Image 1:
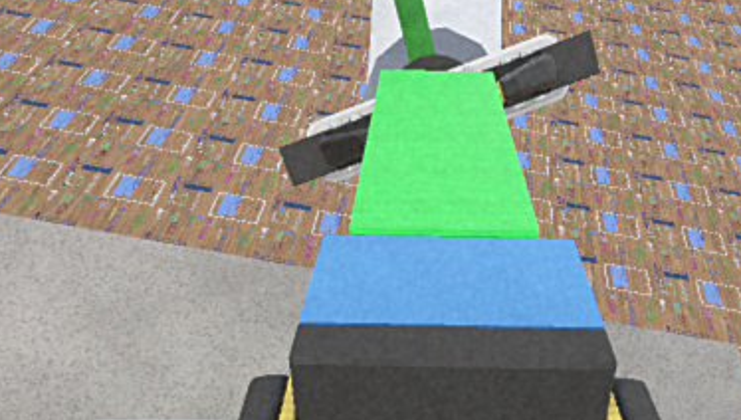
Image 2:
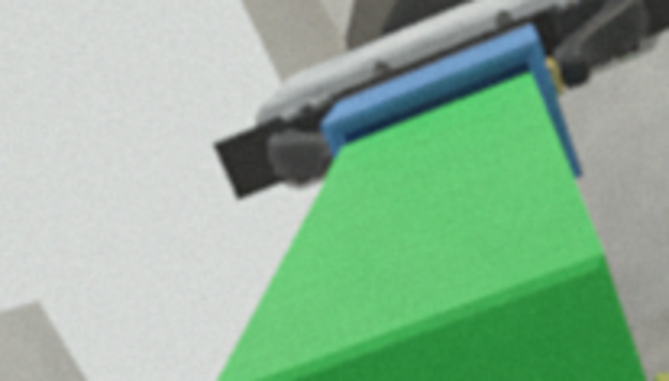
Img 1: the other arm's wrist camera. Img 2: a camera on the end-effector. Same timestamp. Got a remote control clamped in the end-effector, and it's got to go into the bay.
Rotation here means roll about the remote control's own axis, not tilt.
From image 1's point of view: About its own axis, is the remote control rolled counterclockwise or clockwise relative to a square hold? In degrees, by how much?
clockwise, 20 deg
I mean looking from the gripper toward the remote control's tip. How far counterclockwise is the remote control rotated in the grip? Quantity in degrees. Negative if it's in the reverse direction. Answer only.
20
